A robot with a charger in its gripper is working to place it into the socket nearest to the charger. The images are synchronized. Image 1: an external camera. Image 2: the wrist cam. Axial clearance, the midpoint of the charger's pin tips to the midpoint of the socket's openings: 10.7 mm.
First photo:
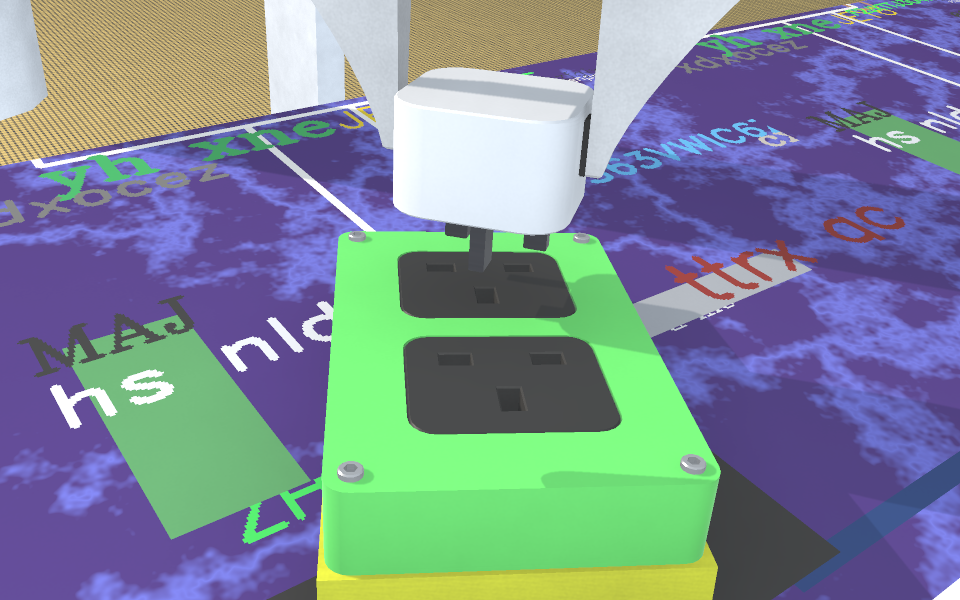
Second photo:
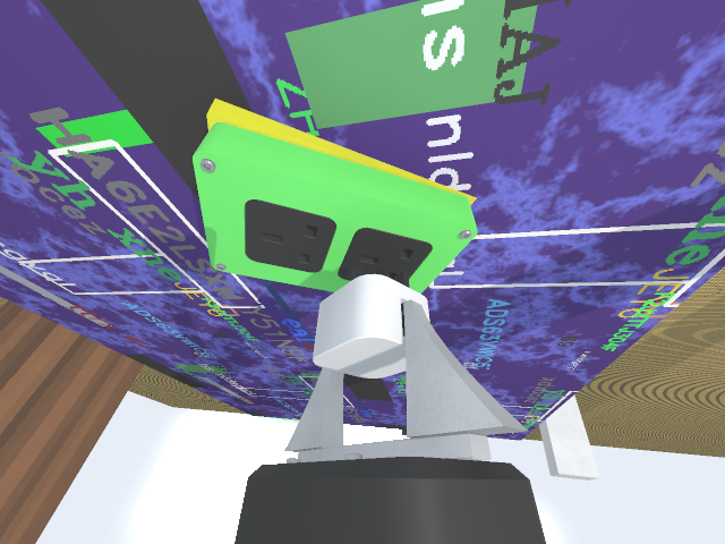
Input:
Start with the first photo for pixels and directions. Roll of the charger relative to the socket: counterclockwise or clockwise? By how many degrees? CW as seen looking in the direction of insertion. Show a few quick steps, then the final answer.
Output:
Across its tip, its midline runs from (436, 246) to (539, 263)
Matched to the socket, that would run from (433, 254) to (540, 255)
So it's rolled about 22° clockwise
=> Clockwise, 22 deg
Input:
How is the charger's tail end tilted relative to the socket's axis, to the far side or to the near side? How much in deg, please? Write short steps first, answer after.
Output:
If it were straight, the charger would be seen about 65° from end-on
It's seen about 65° from end-on
Its tail end leans 65 - 65 = 0°
=> 0 deg
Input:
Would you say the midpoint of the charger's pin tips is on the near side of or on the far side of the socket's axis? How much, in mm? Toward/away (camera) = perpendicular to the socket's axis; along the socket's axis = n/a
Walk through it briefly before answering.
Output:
The first photo: tip at (487, 254), socket at (483, 282)
The second photo: tip at (372, 276), socket at (382, 262)
Let g be the gap along the axis, d the offset away from the first photo's camera, and s the offset to the right in the first photo
s ≈ 0.6 mm
In the first photo it looks 7.2 mm out along the axis: 0.9 g + 0.44 d = 7.2
In the second photo it looks -4.9 mm across the axis (right is positive): 0.87 d - 0.49 s = -4.9
Solving: g = 10.6 mm, d = -5.3 mm
=> Near side, 5.3 mm
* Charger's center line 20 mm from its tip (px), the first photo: (491, 183)
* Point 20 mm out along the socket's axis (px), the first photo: (487, 214)
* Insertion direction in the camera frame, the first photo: [-0.05, 0.89, 0.46]
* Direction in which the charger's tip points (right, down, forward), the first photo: [-0.05, 0.89, 0.46]
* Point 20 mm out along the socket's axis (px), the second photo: (382, 294)
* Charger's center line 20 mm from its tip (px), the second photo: (372, 311)
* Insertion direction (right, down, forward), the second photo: [0.01, -0.81, 0.59]
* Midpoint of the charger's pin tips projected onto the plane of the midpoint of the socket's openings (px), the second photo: (372, 260)
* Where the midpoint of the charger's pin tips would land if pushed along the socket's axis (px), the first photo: (485, 291)
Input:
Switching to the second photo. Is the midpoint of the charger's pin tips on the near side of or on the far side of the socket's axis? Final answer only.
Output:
Near side
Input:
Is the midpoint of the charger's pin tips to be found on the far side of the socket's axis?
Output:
No
